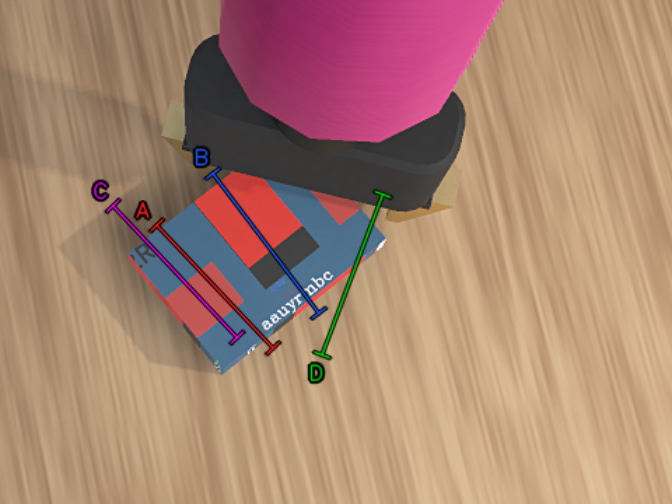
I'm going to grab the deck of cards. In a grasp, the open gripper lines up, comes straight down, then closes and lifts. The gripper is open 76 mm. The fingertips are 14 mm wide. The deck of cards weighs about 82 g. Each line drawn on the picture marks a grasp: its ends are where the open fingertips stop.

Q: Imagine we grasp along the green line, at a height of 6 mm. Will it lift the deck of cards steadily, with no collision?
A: No
